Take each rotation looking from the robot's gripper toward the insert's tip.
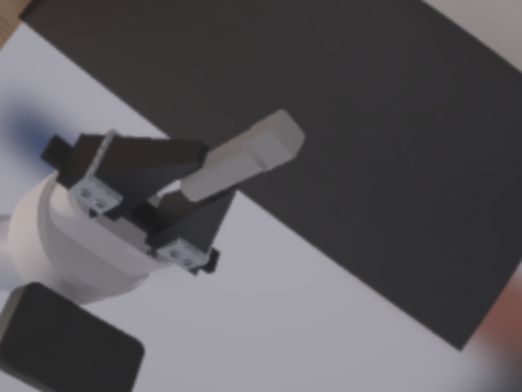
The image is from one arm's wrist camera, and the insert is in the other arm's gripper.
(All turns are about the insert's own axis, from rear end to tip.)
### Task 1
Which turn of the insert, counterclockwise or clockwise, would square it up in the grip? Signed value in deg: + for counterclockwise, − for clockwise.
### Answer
-13

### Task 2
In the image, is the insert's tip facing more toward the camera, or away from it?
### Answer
toward
